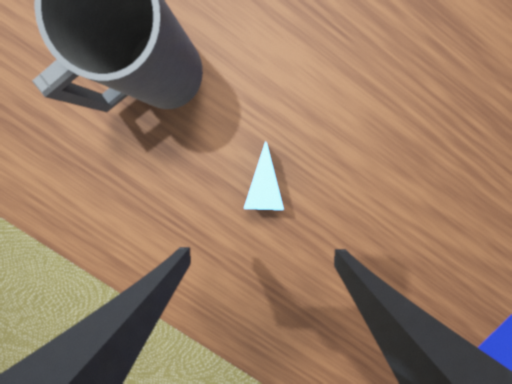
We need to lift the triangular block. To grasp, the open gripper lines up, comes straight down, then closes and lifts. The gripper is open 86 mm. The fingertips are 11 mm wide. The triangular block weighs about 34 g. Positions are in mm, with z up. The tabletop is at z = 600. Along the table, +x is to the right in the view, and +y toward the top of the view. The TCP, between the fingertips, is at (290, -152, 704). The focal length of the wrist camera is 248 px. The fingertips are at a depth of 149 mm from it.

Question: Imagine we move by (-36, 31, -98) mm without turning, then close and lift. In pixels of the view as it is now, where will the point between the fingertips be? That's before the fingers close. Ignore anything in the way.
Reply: (225, 183)

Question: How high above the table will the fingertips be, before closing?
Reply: 7 mm

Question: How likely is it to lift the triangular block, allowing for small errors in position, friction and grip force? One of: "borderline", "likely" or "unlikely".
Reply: unlikely

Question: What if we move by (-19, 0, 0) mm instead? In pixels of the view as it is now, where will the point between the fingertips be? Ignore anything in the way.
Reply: (230, 255)

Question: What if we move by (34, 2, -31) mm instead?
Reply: (308, 235)

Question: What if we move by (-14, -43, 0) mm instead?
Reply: (239, 320)

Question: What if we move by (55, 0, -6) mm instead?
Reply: (351, 253)

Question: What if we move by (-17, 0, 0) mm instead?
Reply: (233, 255)

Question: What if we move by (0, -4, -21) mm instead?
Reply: (261, 248)

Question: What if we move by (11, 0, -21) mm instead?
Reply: (277, 243)

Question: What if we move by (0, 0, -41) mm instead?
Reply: (262, 233)
